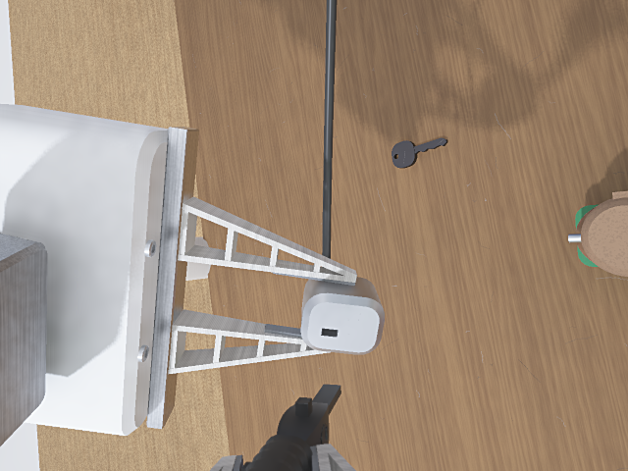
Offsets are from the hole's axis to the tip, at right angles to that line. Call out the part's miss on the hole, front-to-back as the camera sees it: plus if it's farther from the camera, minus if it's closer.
+4.2 mm

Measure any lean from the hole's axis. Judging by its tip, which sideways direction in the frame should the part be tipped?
Left

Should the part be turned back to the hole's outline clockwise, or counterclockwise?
clockwise

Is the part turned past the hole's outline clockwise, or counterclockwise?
counterclockwise

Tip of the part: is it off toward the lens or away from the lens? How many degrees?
Away from the lens, 14.0°

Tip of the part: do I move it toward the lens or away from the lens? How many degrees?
Toward the lens, 14.0°
